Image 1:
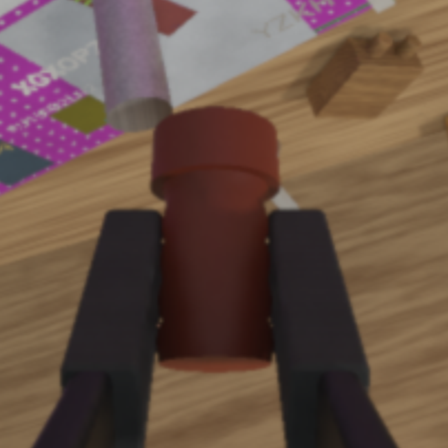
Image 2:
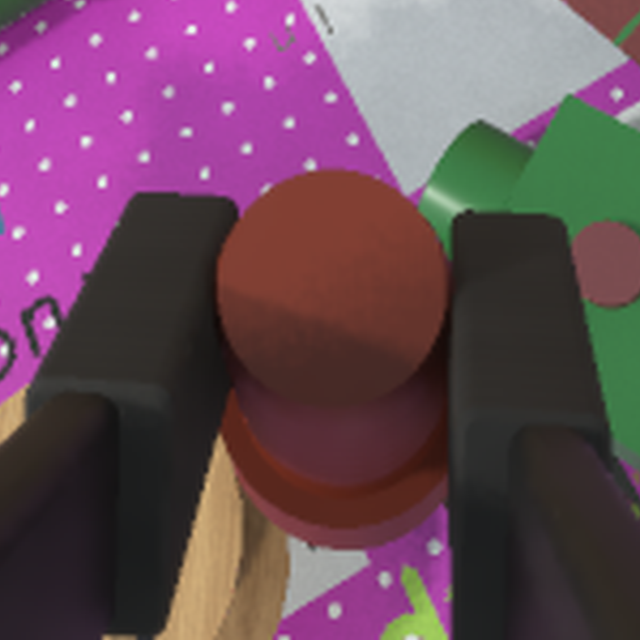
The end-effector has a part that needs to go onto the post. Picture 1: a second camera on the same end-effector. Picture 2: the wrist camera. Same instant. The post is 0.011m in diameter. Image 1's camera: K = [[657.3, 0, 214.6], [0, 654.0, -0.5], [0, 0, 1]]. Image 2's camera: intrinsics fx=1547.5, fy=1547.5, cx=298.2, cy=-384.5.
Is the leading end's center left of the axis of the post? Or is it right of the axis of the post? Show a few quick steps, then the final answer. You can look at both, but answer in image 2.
Leading end at [346, 409], post at [494, 460]
Gap along the axis ≈ 4.5 mm
Pushed straight on, it lands at [359, 419]
Its miss has a component of 133.1 px left
Scale that way ≈ 11.69 px/mm
Offset = 133.1 / 11.69 = 11.4 mm
So: left

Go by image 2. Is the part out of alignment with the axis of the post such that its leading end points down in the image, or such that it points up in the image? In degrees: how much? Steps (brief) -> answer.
Leading end at [346, 409]
30 mm back along its center line: [333, 300]
If it were straight, that would be at [240, 326]
The difference has a component of 22.0 px up in the image
At about 15.6 px/mm, that's 22.0 / 15.6 = 1.4 mm
Its tail end leans asin(1.4 / 30) = 3° that way, so its leading end points down in the image
So: 3° down

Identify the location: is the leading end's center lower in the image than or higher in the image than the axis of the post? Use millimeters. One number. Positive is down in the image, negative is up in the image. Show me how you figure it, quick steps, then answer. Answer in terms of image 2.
Leading end at [346, 409], post at [494, 460]
Gap along the axis ≈ 4.5 mm
Pushed straight on, it lands at [359, 419]
Its miss has a component of 47.5 px up in the image
Scale that way ≈ 13.31 px/mm
Offset = 47.5 / 13.31 = 3.6 mm
So: -3.6

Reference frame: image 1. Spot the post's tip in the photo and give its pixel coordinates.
[140, 115]

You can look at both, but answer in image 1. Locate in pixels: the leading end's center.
[215, 133]

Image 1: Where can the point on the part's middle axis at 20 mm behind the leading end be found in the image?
[215, 258]

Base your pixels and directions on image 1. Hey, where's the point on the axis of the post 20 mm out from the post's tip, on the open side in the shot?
[159, 233]

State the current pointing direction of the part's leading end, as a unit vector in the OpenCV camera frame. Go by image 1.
[0.00, -0.81, 0.59]

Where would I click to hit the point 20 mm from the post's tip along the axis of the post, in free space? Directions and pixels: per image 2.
[448, 415]

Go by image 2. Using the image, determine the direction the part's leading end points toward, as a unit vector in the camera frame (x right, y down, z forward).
[0.05, 0.64, 0.76]

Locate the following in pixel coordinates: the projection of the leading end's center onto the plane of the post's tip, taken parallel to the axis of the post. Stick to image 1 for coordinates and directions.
[209, 110]

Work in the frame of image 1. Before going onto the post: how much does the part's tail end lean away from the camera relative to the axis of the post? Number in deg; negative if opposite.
+3

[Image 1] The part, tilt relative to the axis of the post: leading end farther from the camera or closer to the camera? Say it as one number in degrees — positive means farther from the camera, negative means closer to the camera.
-3
